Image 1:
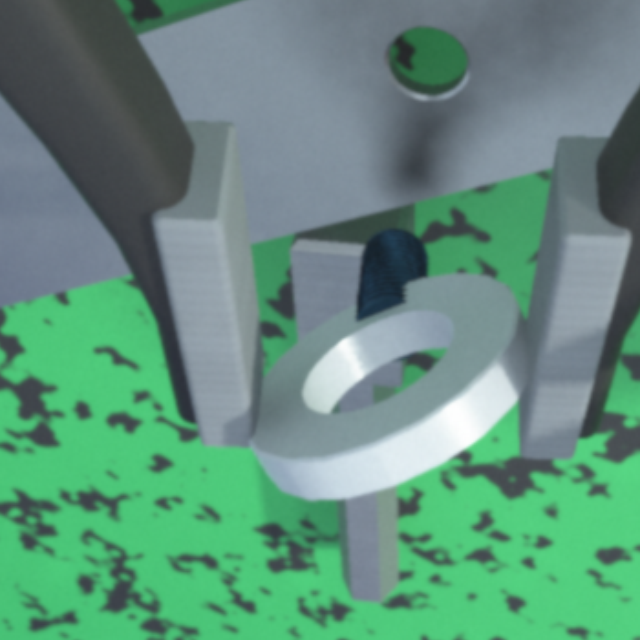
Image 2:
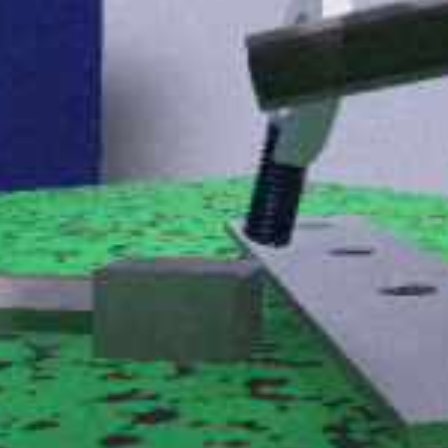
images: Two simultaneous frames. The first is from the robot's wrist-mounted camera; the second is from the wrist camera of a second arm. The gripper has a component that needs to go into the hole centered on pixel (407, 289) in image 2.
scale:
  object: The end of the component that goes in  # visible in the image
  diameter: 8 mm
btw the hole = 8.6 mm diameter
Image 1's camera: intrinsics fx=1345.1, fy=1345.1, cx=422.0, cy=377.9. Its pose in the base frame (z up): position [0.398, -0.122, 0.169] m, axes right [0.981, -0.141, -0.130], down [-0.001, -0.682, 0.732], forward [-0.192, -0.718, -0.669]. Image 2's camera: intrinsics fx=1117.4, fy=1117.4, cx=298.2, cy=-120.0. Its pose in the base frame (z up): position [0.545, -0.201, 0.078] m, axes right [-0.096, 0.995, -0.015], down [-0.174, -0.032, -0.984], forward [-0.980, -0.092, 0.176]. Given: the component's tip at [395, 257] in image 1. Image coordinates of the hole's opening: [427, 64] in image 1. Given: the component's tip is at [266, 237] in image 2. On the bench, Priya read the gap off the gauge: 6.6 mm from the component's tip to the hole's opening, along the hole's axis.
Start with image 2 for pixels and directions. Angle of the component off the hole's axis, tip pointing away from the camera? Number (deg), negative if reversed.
10
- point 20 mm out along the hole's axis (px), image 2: [402, 150]
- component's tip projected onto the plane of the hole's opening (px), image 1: [403, 220]

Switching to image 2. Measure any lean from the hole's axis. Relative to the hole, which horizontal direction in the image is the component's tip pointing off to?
Left

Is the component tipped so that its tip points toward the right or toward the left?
Its tip points toward the left.
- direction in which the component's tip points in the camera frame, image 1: [0.01, -0.52, 0.86]
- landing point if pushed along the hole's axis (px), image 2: [266, 282]

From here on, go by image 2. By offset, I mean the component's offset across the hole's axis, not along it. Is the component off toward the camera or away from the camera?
away from the camera

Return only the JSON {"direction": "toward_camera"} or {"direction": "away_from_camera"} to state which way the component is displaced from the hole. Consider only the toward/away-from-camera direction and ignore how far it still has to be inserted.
{"direction": "away_from_camera"}
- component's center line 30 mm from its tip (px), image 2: [311, 50]
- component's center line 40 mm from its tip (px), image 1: [383, 450]
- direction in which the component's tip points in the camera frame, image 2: [-0.23, 0.97, 0.01]
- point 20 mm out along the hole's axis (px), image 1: [400, 182]

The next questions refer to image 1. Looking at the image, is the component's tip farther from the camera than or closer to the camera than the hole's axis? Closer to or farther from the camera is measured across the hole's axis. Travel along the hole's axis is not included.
farther

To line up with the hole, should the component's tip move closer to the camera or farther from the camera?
closer
